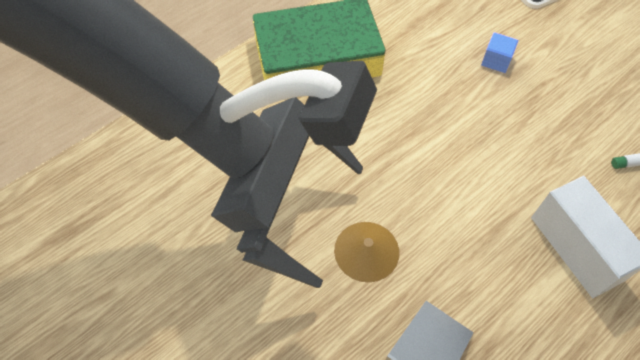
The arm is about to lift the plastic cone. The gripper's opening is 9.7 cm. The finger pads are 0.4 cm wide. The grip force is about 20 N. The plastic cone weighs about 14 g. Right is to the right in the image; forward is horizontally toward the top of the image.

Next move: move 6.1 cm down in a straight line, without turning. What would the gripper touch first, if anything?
The table
